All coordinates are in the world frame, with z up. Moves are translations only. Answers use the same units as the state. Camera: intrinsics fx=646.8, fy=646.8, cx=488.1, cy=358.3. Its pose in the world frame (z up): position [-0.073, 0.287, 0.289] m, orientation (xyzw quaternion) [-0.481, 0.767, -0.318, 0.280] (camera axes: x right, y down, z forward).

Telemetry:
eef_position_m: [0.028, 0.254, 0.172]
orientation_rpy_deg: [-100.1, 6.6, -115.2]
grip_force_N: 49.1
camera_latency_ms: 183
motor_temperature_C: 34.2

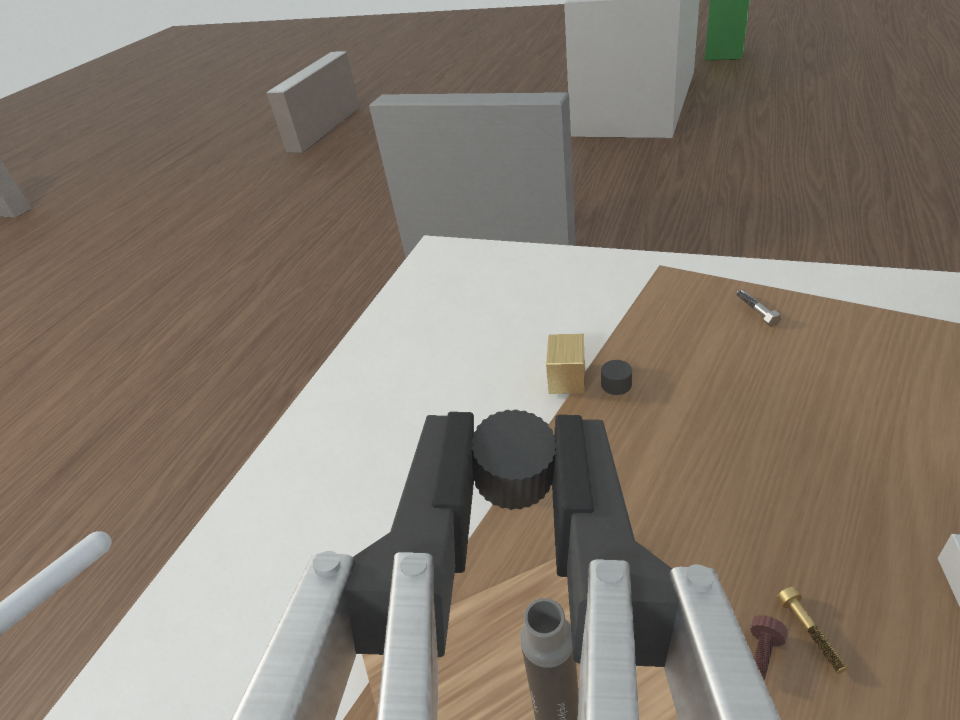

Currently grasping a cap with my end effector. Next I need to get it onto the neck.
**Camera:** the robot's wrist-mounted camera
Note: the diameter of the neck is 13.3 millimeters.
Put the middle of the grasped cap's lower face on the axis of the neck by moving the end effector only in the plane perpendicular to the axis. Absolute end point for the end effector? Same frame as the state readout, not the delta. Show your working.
Now at [0.028, 0.254, 0.172]
Move by [0.002, -0.004, 0.000]
x: 0.028 + 0.002 = 0.030
y: 0.254 - 0.004 = 0.250
z: 0.172 + 0.000 = 0.172
Final answer: [0.030, 0.250, 0.172]
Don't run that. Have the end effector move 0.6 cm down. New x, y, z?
[0.028, 0.254, 0.166]
